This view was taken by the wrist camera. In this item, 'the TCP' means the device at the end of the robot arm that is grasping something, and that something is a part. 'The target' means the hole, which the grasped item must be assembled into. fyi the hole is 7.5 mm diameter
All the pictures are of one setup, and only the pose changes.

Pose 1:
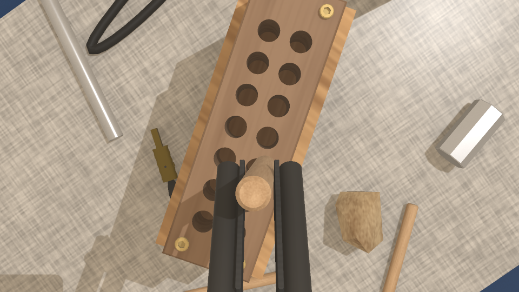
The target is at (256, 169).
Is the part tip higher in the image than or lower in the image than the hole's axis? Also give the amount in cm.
Higher, 0.24 cm
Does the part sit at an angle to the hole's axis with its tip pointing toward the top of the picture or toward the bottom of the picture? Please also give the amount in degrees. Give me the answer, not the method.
0°

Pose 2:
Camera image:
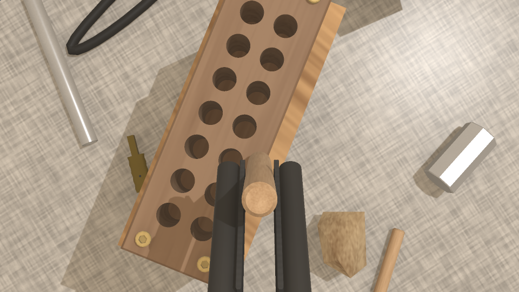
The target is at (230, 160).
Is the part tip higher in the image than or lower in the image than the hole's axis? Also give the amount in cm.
Lower, 0.06 cm
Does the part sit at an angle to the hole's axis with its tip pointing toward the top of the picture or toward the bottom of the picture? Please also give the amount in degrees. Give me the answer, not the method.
Up, 7°

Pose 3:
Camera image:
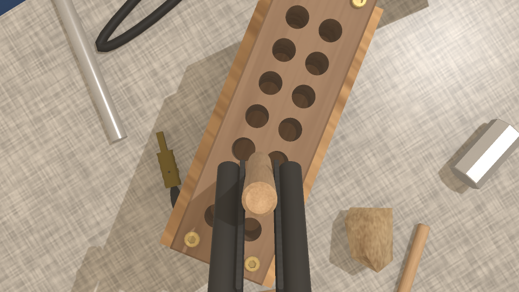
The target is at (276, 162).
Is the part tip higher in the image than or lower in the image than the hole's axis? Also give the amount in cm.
Higher, 0.02 cm
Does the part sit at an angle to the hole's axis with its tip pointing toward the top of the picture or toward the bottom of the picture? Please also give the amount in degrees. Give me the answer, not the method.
Up, 6°

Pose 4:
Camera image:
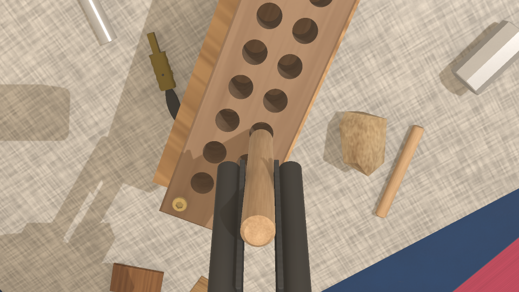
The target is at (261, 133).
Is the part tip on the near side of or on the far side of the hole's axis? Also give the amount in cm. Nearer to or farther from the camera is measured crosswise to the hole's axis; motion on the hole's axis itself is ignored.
0.00 cm
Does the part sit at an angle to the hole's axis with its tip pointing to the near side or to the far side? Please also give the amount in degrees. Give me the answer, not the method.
0°
